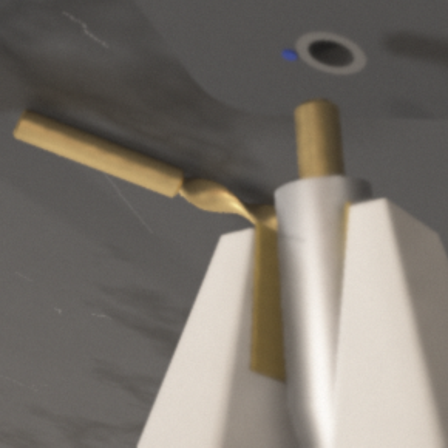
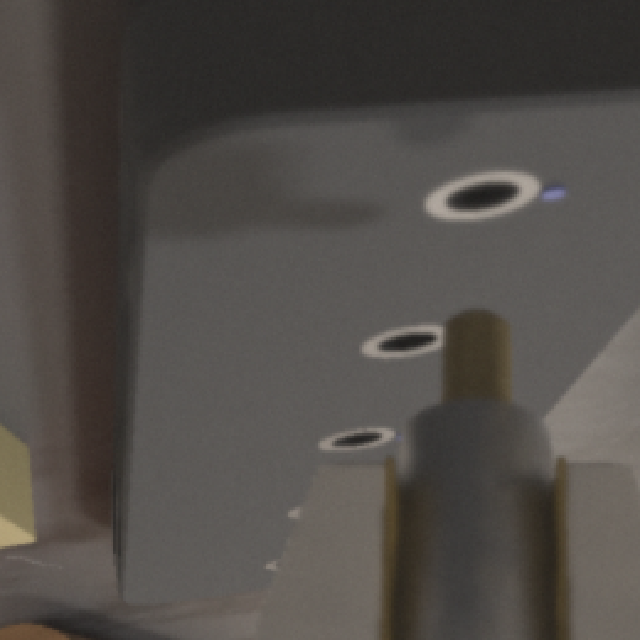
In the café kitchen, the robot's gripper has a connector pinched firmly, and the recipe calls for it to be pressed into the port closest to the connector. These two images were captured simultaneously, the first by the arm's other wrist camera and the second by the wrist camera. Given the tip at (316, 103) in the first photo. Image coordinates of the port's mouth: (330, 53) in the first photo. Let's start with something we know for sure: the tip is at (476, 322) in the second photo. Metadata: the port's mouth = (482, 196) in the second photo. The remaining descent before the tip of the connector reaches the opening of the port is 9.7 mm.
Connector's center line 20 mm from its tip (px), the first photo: (329, 265)
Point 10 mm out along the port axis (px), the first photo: (312, 118)
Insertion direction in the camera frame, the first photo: [0.23, -0.82, 0.52]
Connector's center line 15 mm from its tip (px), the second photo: (476, 485)
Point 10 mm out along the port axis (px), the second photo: (504, 311)
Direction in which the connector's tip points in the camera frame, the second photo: [0.00, -0.78, 0.63]
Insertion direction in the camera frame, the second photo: [-0.17, -0.92, 0.35]
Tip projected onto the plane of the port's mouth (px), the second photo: (456, 211)
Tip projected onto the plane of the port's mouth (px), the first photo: (334, 40)

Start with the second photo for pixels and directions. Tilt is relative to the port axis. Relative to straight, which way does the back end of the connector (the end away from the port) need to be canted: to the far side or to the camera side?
Far side

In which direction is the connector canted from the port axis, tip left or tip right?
Right

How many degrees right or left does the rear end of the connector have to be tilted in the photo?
8° right.

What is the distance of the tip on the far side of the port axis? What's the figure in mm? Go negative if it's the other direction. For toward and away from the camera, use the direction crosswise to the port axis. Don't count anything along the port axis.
2

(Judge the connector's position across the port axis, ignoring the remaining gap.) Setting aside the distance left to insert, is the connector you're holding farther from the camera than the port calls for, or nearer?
Farther

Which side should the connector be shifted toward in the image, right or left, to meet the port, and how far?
Right, 2 mm
